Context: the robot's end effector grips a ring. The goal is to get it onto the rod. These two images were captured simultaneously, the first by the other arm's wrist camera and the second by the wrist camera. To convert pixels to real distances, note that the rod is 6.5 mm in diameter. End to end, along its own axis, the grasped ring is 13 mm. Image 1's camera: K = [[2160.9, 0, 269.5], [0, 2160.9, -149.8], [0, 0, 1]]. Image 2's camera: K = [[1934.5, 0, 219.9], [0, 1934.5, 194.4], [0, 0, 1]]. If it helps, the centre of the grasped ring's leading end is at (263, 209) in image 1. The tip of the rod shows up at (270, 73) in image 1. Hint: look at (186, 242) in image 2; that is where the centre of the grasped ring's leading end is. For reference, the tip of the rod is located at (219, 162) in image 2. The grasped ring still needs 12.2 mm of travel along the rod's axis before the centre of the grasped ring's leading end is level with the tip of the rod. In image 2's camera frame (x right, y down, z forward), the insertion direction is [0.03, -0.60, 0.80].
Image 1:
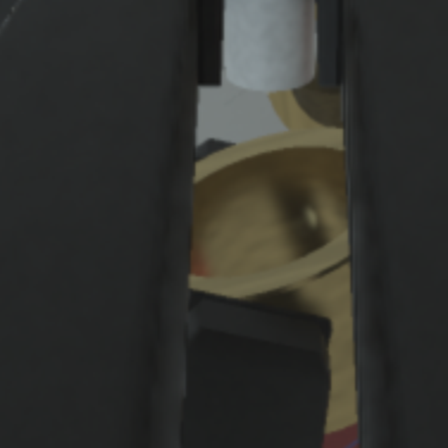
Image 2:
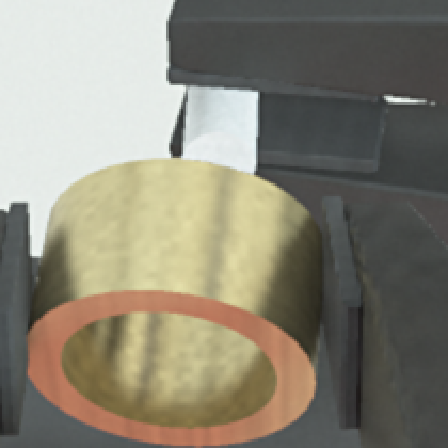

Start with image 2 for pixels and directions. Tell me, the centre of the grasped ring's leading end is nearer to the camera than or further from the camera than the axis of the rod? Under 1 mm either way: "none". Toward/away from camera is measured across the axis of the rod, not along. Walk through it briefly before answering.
Image 2: leading end at (186, 242), rod at (219, 162)
Image 1: leading end at (263, 209), rod at (270, 73)
Let g be the gap along the axis, d the offset away from image 2's camera, and s the offset to the right in image 2
s ≈ -2.3 mm
In image 2 it looks 6.8 mm out along the axis: 0.59 g + 0.81 d + 0.01 s = 6.8
In image 1 it looks 10.3 mm out along the axis: 0.92 g - 0.03 d + 0.39 s = 10.3
Solving: g = 12.2 mm, d = -0.4 mm
So: none

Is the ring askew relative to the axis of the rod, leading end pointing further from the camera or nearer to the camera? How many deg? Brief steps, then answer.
If it were straight, the ring would be seen about 38° from end-on
It's seen about 55° from end-on
Its rear end leans 55 - 38 = 17° further from the camera, so its leading end points nearer to the camera
So: nearer, 17°

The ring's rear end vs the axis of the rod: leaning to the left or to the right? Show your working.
Leading end at (186, 242)
10 mm back along its center line: (172, 342)
If it were straight, that would be at (181, 319)
The difference has a component of 7.0 px to the left
At about 12.45 px/mm, that's 7.0 / 12.45 = 0.6 mm
Its rear end leans asin(0.6 / 10) = 3° that way, so its leading end points to the right
So: left

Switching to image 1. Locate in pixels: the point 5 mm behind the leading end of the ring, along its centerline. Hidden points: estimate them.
(281, 262)

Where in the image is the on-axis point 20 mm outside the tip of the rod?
(270, 315)

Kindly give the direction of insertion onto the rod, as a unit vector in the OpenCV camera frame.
[0.00, -0.96, -0.29]

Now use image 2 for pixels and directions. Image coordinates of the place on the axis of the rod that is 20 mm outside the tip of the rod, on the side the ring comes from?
(211, 307)

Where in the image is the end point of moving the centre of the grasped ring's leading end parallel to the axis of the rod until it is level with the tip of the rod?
(192, 157)

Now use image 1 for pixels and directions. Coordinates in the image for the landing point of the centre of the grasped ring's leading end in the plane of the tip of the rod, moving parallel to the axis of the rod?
(263, 61)

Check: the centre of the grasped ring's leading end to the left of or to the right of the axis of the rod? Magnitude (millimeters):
left, 0.5 mm

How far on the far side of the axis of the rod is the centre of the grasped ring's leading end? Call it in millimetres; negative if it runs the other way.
+2.3
